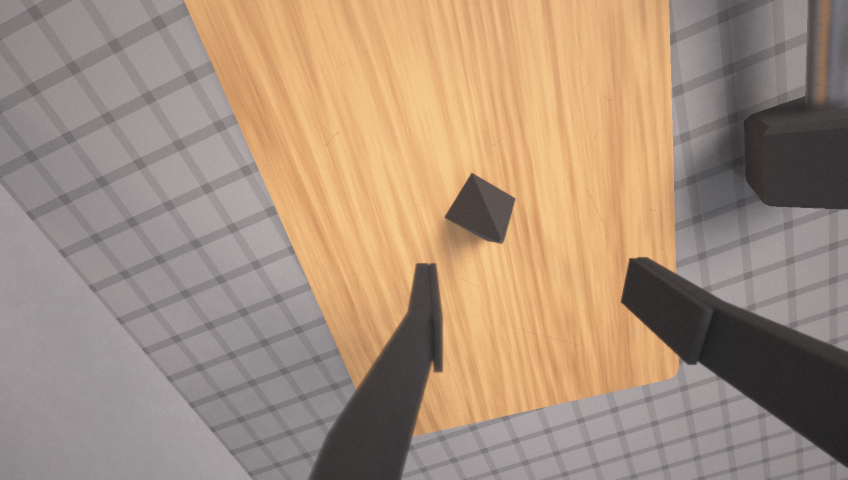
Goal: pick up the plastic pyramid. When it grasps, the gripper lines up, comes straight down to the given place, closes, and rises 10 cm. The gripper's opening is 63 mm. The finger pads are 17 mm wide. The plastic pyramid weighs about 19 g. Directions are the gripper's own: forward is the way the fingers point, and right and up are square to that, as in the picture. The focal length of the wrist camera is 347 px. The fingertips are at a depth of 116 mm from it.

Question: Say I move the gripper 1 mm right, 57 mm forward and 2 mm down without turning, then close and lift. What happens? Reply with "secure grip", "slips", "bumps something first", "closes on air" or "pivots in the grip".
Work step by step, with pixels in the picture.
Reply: Open fingertips: (433, 234) and (561, 230)
Their height above the table: 45 mm
Way in: clear.
The fingers overlap it by 14 mm from their tips.
Width at the pads: 11 mm
Once gripped, the pads press on it about 20° from head-on.
Weight: about 19 g
Center of mass: (484, 215), 0 mm horizontally from the middle of where it's gripped
The pads can hold that.
Answer: secure grip

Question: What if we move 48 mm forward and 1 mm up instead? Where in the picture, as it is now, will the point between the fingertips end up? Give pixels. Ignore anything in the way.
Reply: (499, 233)

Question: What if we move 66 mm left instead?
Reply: (331, 288)
